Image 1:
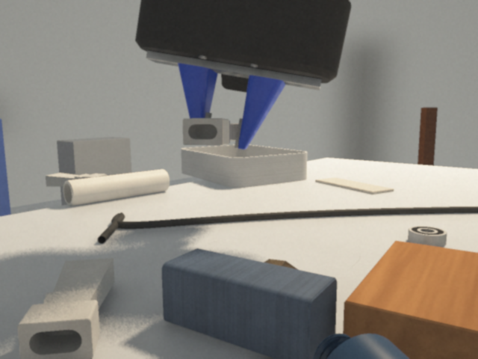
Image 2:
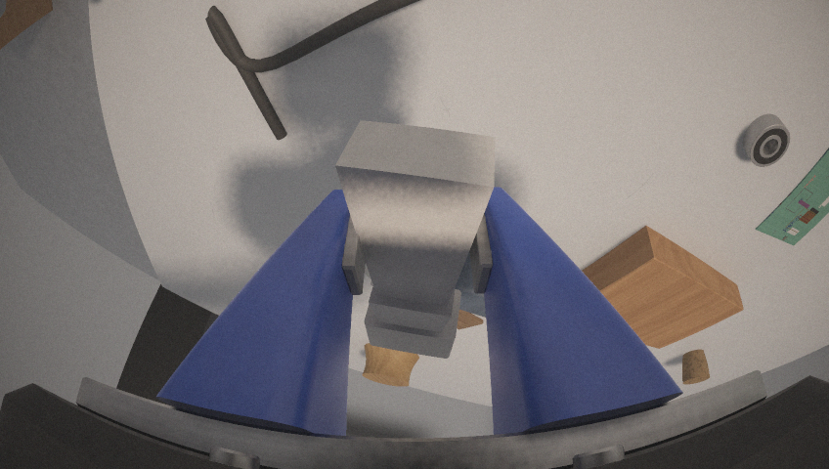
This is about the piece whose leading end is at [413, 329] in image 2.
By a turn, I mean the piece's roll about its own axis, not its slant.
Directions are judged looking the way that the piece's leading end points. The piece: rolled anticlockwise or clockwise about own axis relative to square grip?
clockwise
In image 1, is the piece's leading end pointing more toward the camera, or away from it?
toward
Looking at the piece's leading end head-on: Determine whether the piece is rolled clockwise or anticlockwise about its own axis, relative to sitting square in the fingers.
anticlockwise
